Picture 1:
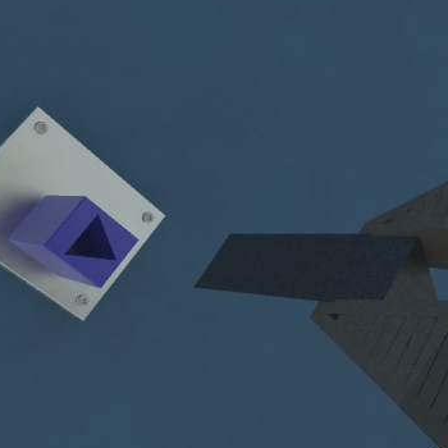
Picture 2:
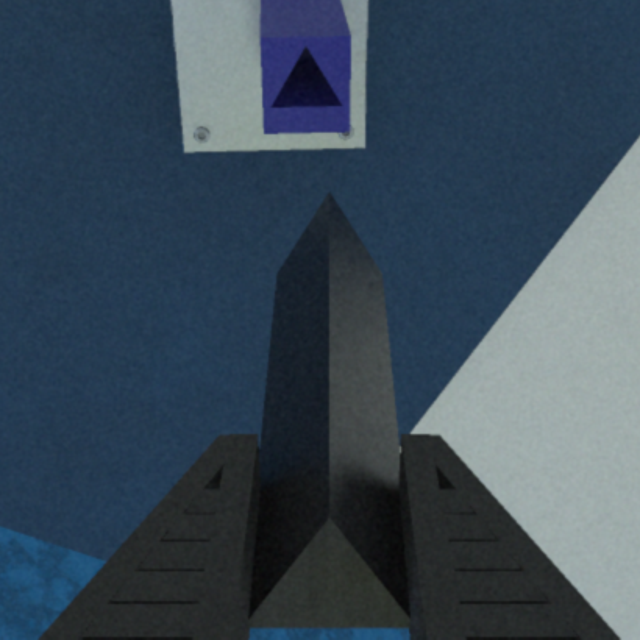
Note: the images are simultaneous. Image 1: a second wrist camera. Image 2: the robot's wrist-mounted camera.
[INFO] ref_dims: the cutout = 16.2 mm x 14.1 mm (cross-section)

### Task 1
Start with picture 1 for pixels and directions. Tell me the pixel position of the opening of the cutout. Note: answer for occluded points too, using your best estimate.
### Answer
(93, 242)
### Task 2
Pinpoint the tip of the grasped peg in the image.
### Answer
(225, 271)
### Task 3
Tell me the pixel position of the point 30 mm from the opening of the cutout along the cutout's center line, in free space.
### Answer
(131, 248)
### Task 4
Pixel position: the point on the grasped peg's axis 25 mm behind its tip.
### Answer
(288, 276)
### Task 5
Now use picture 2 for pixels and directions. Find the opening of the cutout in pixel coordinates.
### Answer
(306, 86)
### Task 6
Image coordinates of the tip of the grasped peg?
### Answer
(329, 247)
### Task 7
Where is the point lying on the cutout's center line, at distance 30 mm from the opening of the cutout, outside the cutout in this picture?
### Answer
(312, 138)
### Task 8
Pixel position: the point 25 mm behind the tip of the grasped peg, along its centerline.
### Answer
(329, 347)
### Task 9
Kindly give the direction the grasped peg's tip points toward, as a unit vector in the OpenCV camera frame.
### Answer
[0.00, -0.49, 0.87]
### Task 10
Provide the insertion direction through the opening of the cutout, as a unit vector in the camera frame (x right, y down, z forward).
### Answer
[-0.06, -0.49, 0.87]
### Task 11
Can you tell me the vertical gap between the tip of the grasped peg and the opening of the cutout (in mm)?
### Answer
79.4
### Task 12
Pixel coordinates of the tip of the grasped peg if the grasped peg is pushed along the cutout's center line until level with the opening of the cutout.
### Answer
(307, 71)
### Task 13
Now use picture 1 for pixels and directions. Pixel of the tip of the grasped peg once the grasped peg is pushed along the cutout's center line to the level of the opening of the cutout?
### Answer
(101, 250)
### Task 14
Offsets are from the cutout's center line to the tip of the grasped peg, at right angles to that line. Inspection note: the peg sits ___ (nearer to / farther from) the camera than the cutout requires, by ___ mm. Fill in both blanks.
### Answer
Farther from, 3.0 mm
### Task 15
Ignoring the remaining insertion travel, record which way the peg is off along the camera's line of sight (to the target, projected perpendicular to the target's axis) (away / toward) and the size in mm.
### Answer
Away, 3.0 mm
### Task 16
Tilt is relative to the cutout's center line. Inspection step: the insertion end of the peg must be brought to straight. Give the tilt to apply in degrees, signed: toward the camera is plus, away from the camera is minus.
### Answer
-2°
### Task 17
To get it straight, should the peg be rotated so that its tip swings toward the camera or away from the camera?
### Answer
Away from the camera
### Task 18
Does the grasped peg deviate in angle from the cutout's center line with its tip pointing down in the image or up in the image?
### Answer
down
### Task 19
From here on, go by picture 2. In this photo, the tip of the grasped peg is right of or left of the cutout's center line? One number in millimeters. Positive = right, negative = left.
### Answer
0.5
